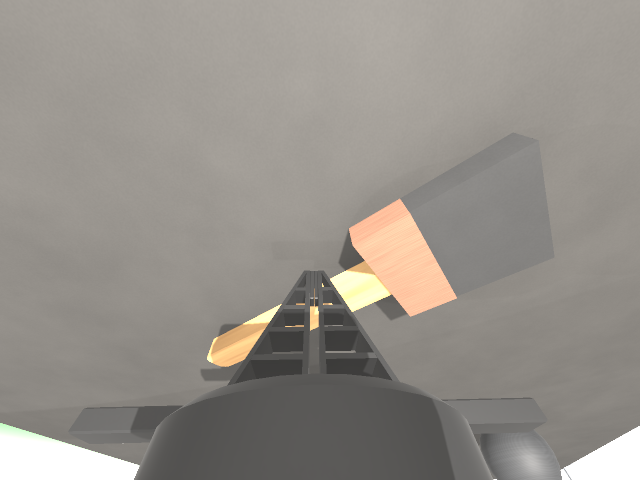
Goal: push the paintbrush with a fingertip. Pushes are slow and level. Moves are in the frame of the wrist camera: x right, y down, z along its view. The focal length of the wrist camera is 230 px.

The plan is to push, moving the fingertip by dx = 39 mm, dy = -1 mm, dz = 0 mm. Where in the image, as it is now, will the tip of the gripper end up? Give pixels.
[391, 272]

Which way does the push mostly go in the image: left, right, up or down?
right

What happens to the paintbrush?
It slides along with almost no turn.
